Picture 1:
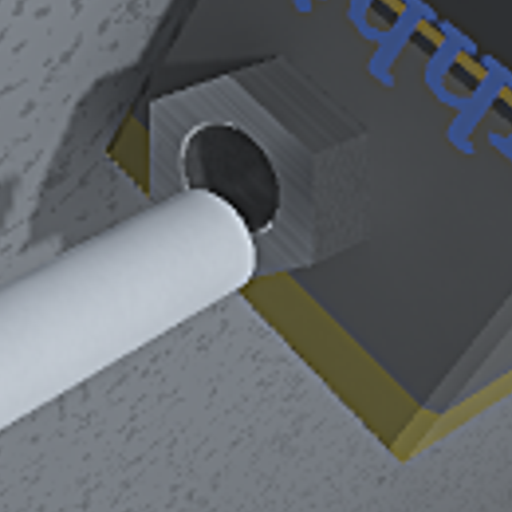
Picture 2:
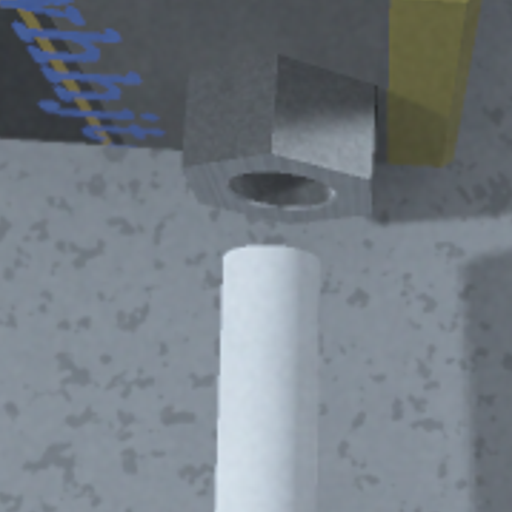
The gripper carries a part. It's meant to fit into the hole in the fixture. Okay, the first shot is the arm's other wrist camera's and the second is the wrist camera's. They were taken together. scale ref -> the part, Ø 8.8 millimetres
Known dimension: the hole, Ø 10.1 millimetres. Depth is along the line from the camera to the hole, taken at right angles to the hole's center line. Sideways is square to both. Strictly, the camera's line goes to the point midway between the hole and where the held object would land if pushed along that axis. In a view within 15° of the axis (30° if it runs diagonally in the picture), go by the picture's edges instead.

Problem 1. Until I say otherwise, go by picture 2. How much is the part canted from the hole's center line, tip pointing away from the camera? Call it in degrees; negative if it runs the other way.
3

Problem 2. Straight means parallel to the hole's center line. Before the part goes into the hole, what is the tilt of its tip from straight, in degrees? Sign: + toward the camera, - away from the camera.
-3°

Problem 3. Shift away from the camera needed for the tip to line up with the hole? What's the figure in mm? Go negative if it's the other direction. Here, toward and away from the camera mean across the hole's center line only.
4

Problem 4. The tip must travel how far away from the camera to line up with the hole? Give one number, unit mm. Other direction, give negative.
4

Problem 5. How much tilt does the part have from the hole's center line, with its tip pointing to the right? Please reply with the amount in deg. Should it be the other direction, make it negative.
-3
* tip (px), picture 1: (209, 239)
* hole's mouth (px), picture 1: (227, 179)
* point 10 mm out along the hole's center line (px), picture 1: (161, 206)
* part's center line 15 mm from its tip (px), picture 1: (102, 298)
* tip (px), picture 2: (272, 261)
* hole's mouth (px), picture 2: (280, 192)
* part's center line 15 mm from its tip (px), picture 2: (268, 421)
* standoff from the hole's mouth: 8 mm
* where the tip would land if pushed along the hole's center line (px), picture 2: (278, 176)
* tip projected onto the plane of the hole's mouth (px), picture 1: (263, 215)

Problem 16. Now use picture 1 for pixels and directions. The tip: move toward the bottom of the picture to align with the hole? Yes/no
no

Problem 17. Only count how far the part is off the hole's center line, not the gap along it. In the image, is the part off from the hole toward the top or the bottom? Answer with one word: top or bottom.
bottom
